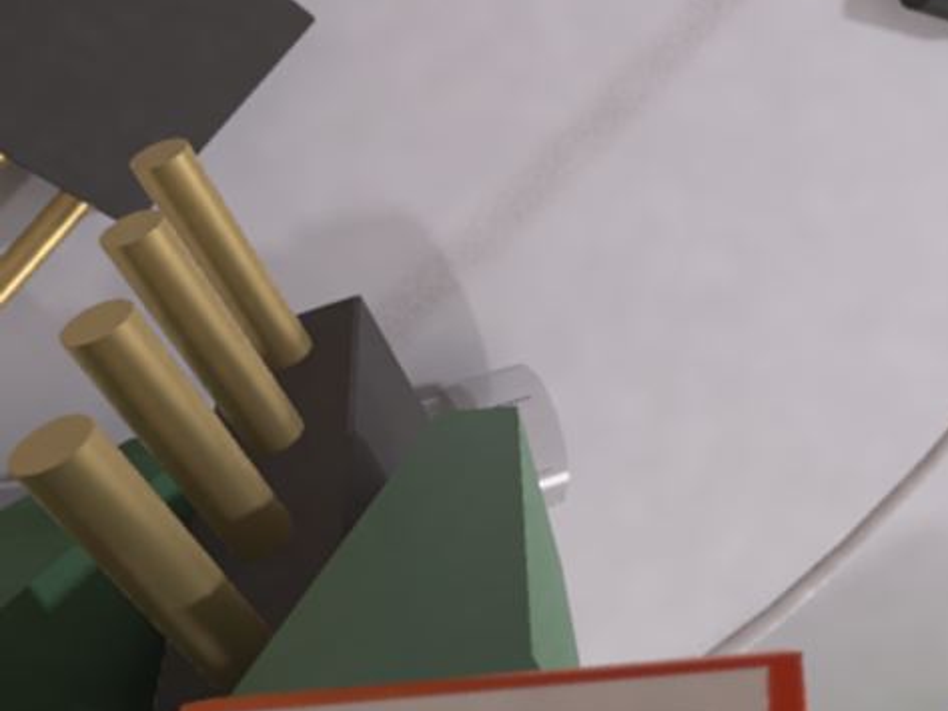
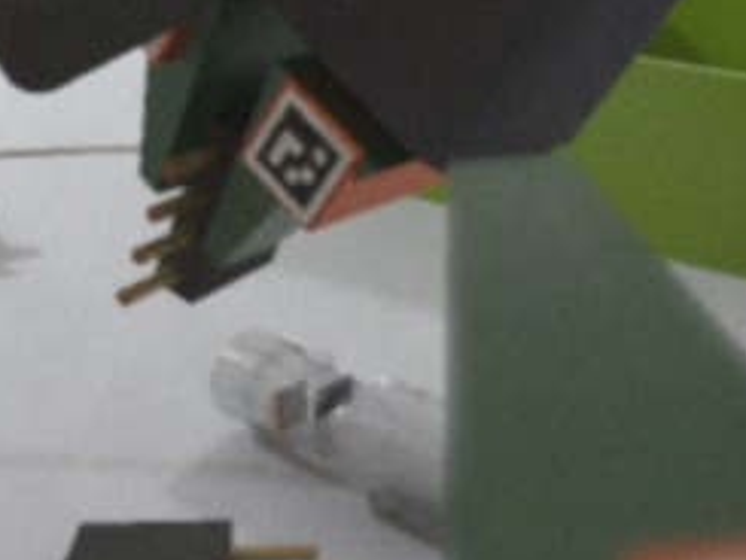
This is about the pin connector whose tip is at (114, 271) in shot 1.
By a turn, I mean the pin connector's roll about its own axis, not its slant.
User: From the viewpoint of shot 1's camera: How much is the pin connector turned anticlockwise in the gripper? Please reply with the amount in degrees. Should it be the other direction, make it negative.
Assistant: 14

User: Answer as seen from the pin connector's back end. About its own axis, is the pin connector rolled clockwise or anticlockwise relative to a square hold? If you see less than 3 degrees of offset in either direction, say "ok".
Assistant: clockwise

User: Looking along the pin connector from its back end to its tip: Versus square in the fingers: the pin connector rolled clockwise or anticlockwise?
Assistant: clockwise

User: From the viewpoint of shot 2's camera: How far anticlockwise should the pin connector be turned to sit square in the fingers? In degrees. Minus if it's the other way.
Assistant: -14
